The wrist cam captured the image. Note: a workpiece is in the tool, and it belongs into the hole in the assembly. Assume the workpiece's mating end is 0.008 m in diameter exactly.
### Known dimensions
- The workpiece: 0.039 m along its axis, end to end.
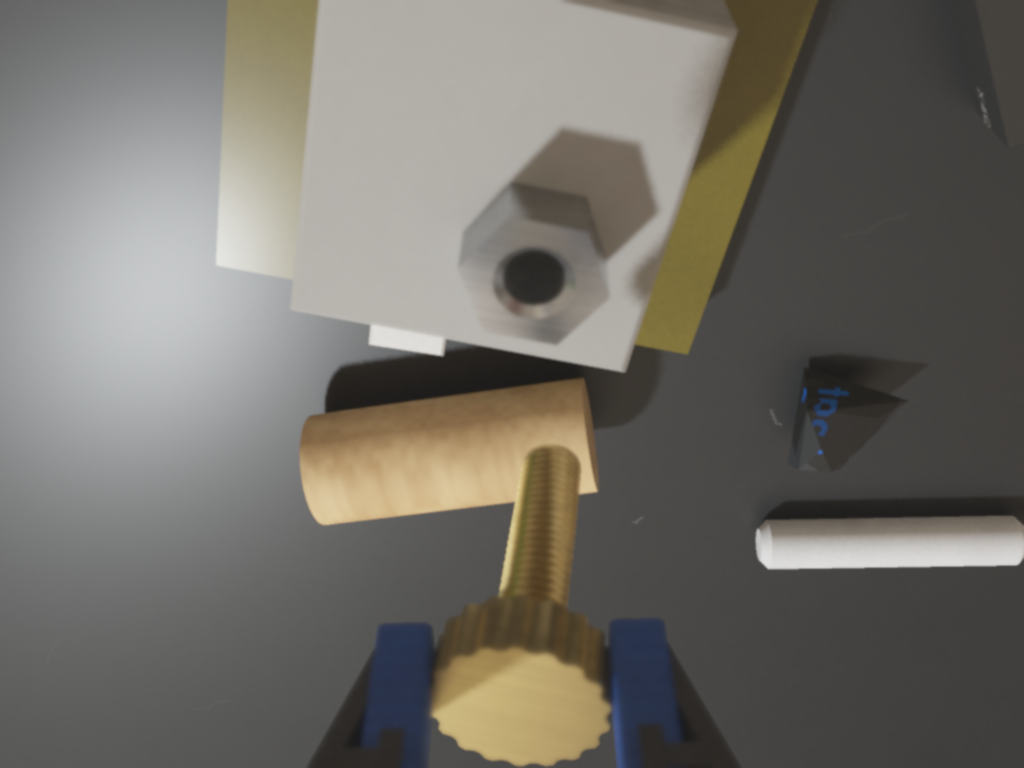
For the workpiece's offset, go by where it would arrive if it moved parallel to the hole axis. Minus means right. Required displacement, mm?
3 mm

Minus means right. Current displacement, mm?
-3 mm

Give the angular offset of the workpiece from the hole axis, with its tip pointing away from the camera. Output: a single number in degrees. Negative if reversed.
0

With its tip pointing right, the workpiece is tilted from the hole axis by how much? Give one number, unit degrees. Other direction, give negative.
+5

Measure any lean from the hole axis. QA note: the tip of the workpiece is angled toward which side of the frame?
Right

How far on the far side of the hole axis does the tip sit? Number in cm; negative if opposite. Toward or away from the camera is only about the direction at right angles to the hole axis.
+2.1

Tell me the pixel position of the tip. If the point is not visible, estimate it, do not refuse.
(552, 465)

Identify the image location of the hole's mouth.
(534, 283)

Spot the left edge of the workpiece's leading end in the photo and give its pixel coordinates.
(523, 463)

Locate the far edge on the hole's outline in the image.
(534, 310)

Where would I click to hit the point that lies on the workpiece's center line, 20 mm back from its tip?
(536, 575)

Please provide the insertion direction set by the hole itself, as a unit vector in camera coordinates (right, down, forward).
[0.03, -0.58, 0.81]

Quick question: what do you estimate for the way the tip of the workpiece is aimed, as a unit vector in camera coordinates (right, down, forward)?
[0.12, -0.58, 0.80]

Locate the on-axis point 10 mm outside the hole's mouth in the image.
(533, 324)

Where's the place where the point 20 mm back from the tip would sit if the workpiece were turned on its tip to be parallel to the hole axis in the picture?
(552, 575)

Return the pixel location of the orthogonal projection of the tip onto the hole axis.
(532, 332)

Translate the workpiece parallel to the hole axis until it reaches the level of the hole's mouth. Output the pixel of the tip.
(552, 411)
